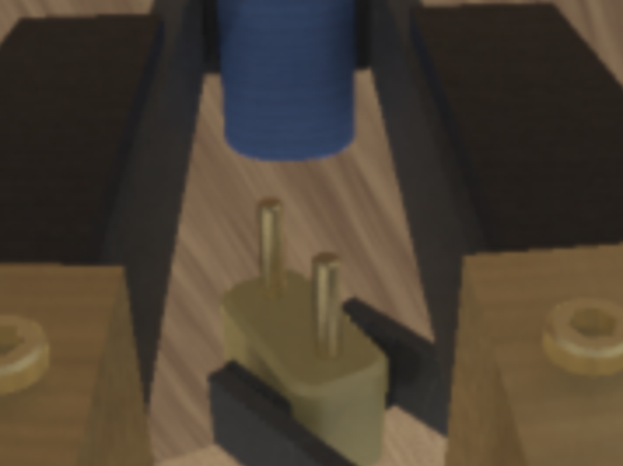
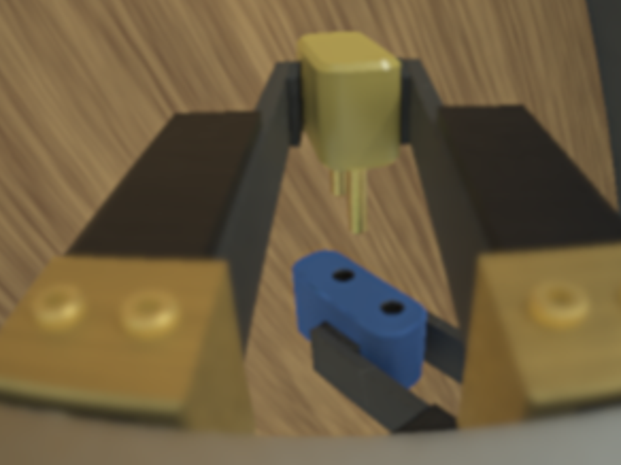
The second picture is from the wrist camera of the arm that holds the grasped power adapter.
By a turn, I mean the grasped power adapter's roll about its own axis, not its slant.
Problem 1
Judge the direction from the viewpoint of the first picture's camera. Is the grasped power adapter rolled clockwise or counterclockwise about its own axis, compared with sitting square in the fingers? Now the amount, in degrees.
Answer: clockwise, 13.6 deg
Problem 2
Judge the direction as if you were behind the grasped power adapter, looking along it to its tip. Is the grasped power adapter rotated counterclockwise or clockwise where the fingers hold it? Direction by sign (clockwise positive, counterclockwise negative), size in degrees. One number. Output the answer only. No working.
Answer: -13.6
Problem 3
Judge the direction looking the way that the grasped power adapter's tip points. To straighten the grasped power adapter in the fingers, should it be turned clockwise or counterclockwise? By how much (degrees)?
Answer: clockwise, 13.6 deg
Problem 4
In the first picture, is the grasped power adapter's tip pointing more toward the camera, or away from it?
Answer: toward
